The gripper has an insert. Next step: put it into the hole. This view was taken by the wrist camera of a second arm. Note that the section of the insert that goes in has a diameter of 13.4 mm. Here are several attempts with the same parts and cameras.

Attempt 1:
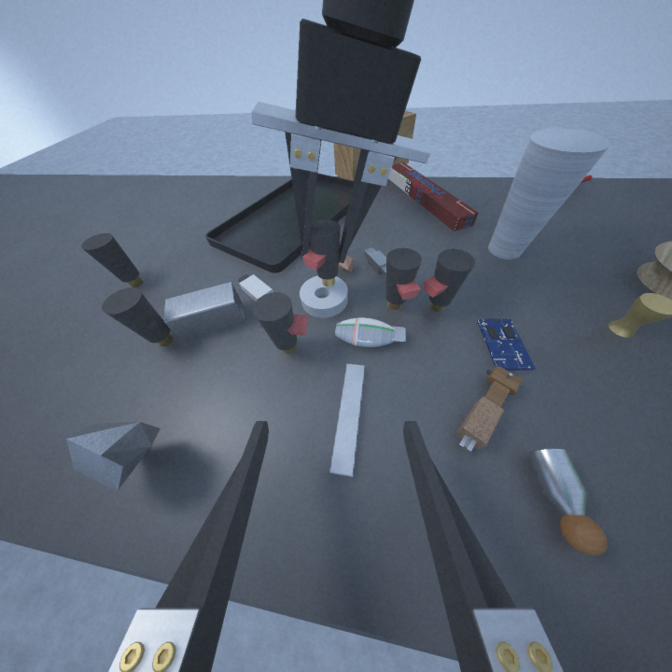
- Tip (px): [328, 282]
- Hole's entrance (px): [322, 292]
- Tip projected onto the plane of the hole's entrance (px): [329, 286]

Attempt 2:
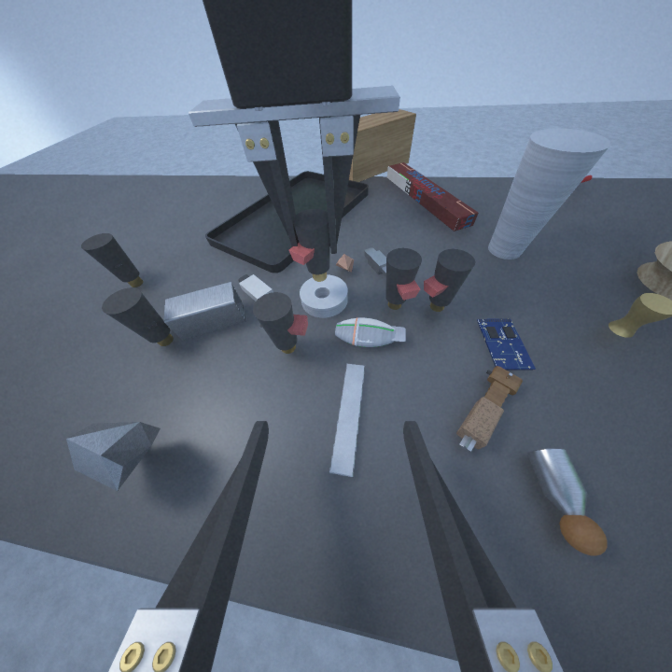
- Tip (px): [320, 277]
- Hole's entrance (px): [322, 292]
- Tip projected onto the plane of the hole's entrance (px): [322, 292]

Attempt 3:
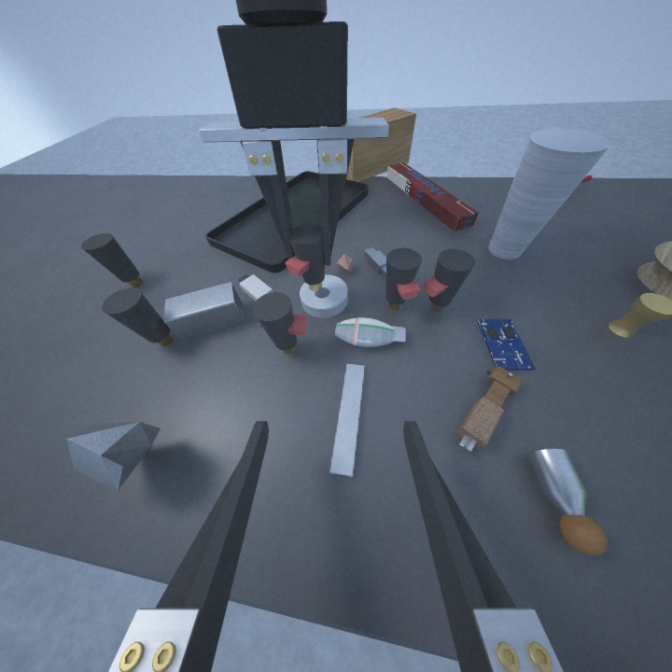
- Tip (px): [315, 286]
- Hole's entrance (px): [322, 292]
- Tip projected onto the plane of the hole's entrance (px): [316, 292]

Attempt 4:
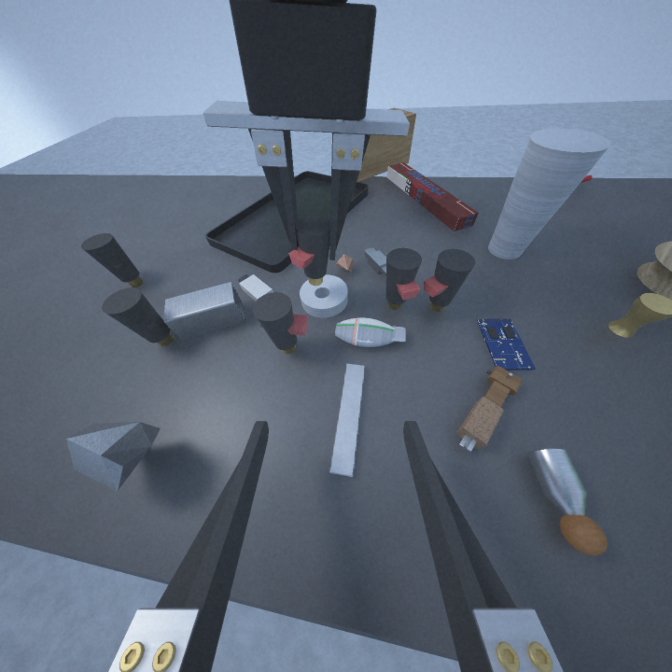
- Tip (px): [315, 281]
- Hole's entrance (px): [322, 292]
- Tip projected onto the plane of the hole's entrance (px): [317, 292]

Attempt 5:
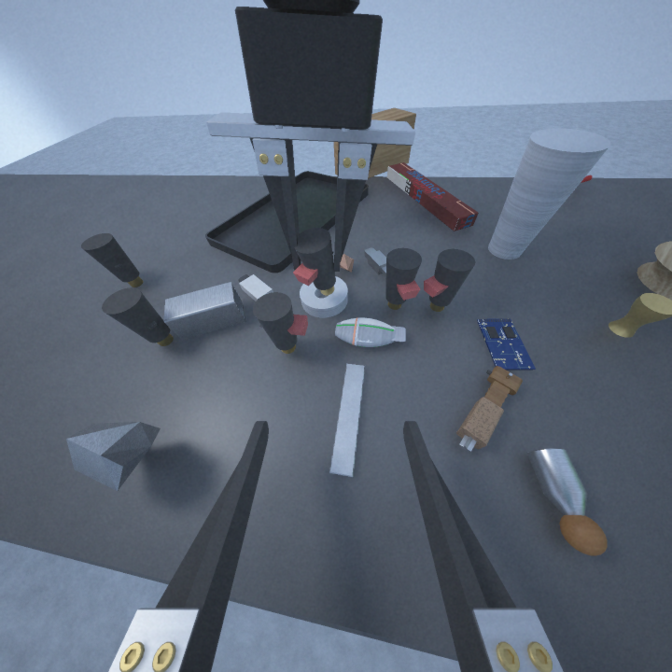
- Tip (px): [327, 290]
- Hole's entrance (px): [322, 292]
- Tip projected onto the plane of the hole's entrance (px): [328, 298]

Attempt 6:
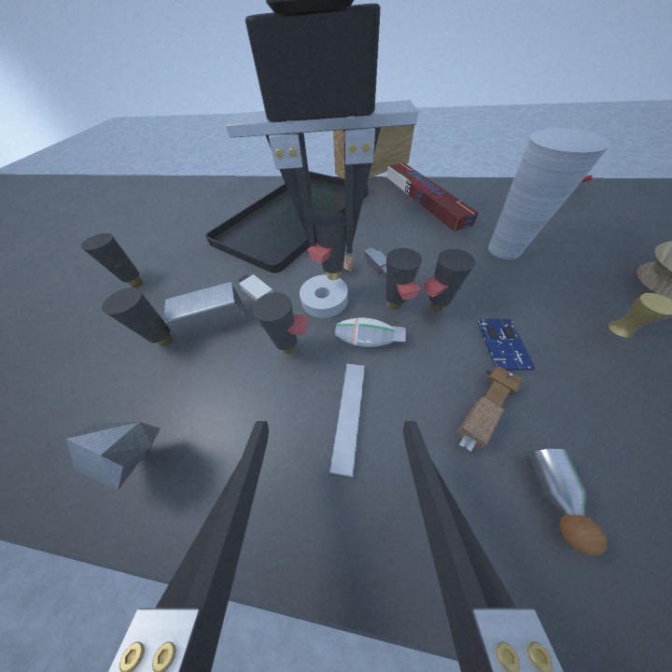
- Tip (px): [333, 276]
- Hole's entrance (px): [322, 292]
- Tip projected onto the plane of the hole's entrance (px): [334, 284]

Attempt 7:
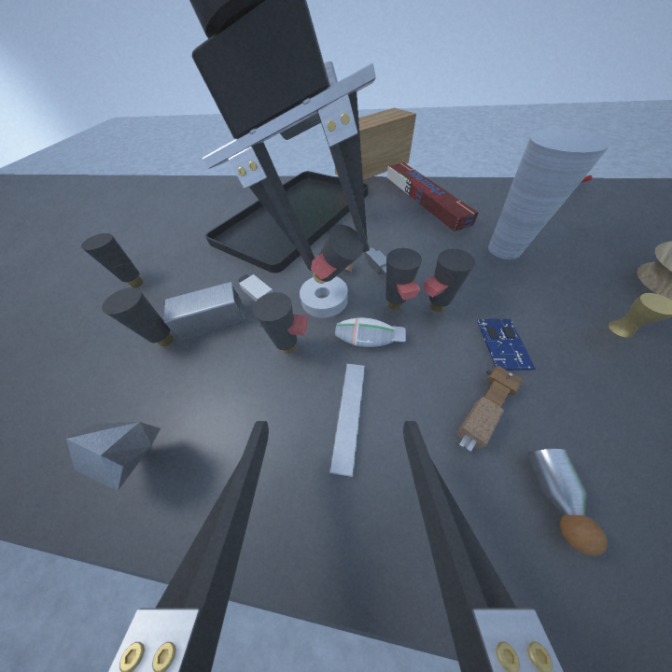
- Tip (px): [319, 277]
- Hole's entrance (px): [322, 292]
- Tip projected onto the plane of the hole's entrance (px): [322, 293]

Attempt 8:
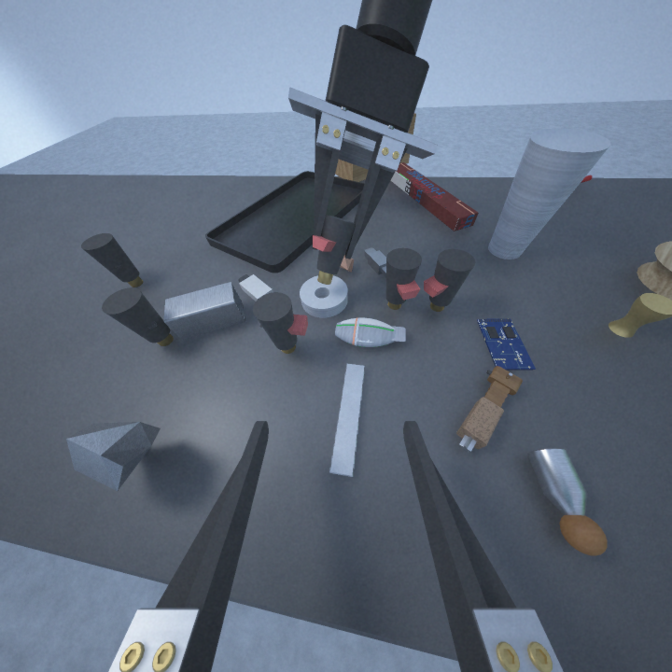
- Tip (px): [324, 282]
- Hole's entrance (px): [322, 292]
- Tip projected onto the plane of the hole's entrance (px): [325, 292]
